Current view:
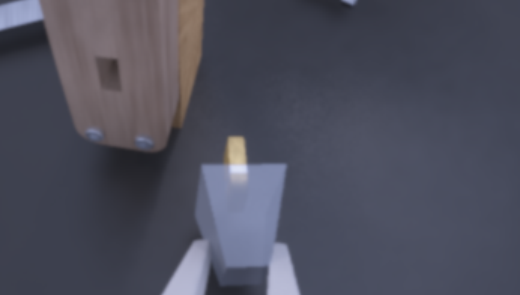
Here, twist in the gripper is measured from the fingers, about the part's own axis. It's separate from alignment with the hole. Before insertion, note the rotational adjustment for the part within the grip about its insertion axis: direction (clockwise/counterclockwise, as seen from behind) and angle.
Counterclockwise, 10.3°
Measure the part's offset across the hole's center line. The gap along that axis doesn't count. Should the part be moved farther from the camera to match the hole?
No
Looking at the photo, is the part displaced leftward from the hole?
No
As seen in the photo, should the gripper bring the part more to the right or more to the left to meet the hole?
It should bring it more to the left.
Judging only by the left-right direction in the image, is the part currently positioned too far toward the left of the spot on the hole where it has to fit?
No
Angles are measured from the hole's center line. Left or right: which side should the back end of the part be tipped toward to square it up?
Left
